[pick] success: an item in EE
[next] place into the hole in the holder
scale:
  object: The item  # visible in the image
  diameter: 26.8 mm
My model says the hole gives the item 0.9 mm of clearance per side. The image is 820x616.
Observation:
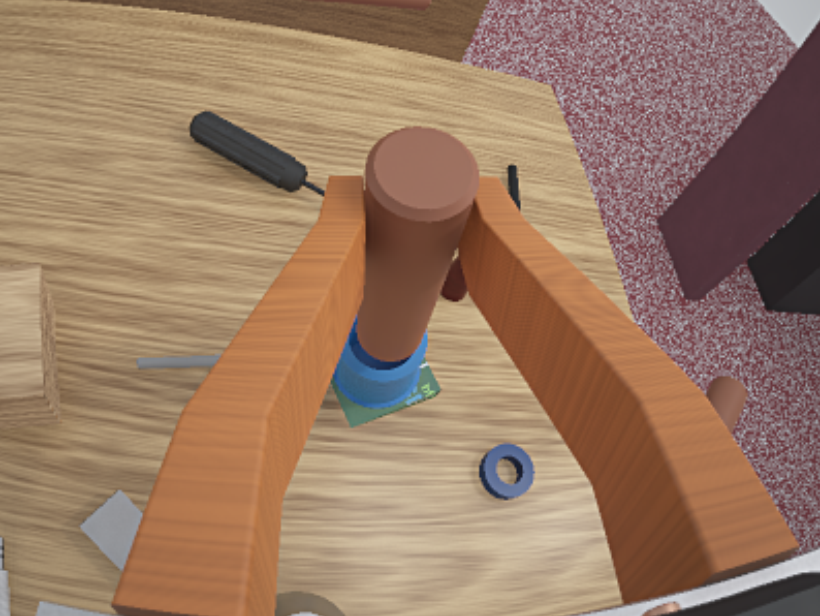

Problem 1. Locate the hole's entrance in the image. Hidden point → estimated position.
[382, 338]

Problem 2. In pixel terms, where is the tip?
[389, 331]

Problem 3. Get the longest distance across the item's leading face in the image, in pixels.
56

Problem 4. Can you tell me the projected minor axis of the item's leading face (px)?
53

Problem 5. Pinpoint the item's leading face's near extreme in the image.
[383, 357]

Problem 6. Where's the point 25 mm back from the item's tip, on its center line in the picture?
[394, 308]

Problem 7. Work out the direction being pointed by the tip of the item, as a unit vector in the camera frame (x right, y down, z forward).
[0.00, 0.49, 0.87]

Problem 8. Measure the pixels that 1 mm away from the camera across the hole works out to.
2.2

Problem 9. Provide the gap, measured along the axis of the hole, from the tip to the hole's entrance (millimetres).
11

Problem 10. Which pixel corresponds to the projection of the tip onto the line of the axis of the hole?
[385, 327]

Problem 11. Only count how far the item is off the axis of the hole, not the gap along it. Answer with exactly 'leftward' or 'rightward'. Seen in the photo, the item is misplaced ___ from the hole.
rightward

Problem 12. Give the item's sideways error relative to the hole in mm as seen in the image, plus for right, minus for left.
+2 mm

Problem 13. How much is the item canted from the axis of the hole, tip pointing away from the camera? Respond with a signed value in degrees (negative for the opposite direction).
4

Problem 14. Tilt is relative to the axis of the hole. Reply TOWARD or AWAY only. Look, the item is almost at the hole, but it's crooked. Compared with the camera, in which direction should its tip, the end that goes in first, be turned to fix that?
TOWARD
